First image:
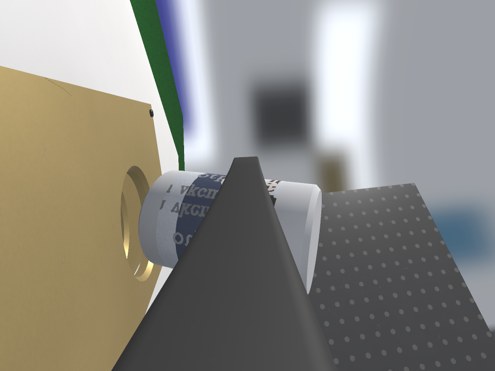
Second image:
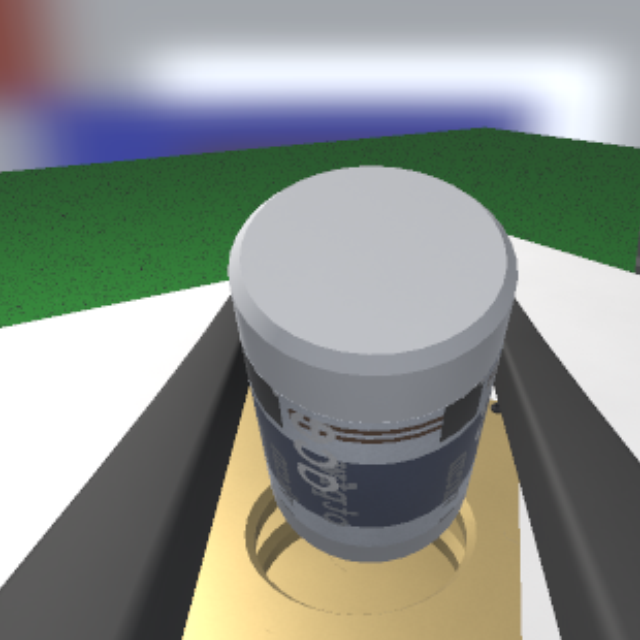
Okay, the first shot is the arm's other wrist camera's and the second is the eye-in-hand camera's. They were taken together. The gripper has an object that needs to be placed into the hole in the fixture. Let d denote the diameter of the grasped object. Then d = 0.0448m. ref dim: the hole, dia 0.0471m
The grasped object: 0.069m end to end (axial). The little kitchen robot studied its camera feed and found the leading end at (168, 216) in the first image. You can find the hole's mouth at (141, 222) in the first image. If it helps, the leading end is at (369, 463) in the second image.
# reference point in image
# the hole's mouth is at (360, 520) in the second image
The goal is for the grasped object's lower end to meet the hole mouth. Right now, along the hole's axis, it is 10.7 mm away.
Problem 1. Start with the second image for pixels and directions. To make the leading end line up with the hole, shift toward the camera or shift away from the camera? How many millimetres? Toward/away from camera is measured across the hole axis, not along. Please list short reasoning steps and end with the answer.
The second image: leading end at (369, 463), hole at (360, 520)
The first image: leading end at (168, 216), hole at (141, 222)
Let g be the gap along the axis, d the offset away from the second image's camera, and s the offset to the right in the second image
s ≈ 2.0 mm
In the second image it looks 11.9 mm out along the axis: 0.77 g + 0.64 d - 0.01 s = 11.9
In the first image it looks 11.9 mm out along the axis: 0.96 g + 0.23 d + 0.14 s = 11.9
Solving: g = 10.7 mm, d = 5.7 mm
So: toward, 5.7 mm

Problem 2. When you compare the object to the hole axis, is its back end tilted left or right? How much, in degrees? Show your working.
Leading end at (369, 463)
50 mm back along its center line: (372, 324)
If it were straight, that would be at (369, 253)
The difference has a component of 1.3 px right
At about 5.28 px/mm, that's 1.3 / 5.28 = 0.2 mm
Its back end leans asin(0.2 / 50) = 0° that way
So: 0 degrees

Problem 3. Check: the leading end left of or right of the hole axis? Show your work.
Leading end at (369, 463), hole at (360, 520)
Gap along the axis ≈ 10.7 mm
Pushed straight in, it lands at (369, 503)
Its miss has a component of 8.9 px right
Scale that way ≈ 4.39 px/mm
Offset = 8.9 / 4.39 = 2.0 mm
So: right

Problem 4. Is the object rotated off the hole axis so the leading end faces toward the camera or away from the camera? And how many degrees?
away, 27 degrees
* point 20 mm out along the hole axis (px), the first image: (186, 216)
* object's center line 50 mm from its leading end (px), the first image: (269, 233)
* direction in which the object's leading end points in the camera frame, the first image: [-0.94, -0.10, 0.32]
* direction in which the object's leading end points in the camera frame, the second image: [-0.01, 0.72, 0.70]
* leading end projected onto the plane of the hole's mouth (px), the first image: (145, 219)

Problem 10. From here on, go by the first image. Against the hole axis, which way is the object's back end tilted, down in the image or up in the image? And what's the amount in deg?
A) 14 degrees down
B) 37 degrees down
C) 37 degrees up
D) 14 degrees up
A

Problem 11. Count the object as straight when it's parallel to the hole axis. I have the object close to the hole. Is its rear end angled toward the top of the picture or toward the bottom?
Bottom
